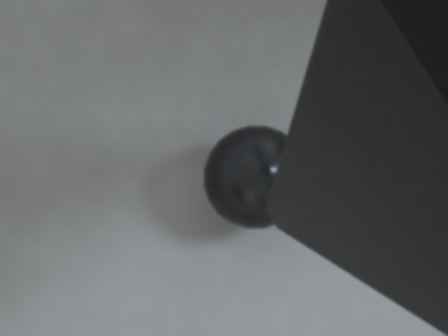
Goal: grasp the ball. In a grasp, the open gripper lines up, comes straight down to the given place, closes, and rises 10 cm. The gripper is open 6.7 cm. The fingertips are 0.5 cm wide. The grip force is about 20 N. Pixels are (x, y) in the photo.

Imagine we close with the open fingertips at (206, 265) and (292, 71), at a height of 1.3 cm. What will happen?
It's held firmly, and lifts cleanly.
